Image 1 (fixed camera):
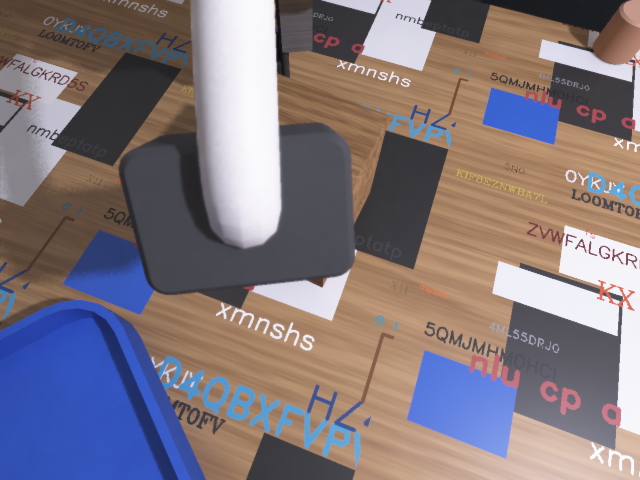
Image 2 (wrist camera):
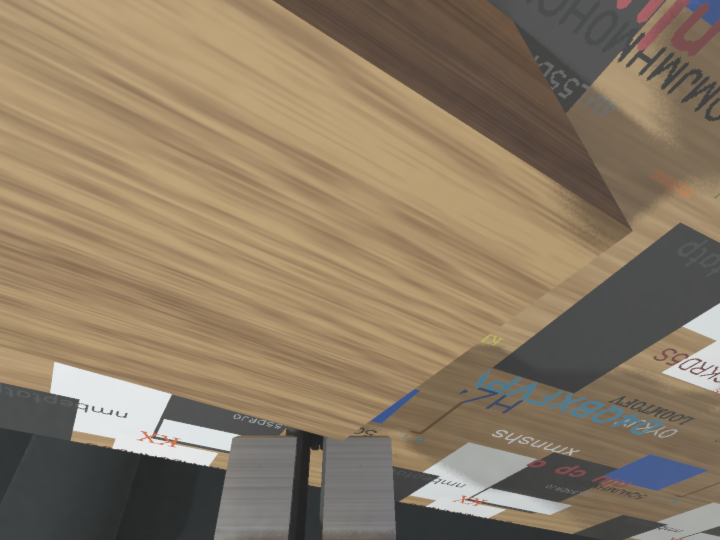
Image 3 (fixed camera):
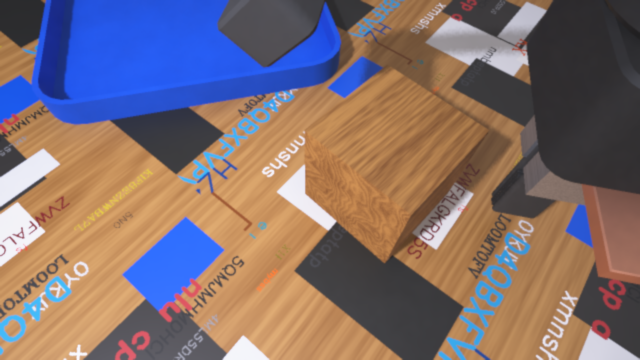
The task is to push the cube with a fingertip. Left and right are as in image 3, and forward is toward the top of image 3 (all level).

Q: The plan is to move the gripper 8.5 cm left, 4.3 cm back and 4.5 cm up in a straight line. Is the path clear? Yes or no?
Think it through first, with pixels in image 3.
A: Path of the gripper's tip: (512, 205) to (376, 250)
Height above the table: 1.1 cm to 5.6 cm
After 6.2 cm, a finger hits the cube at (434, 189).
Answer: No
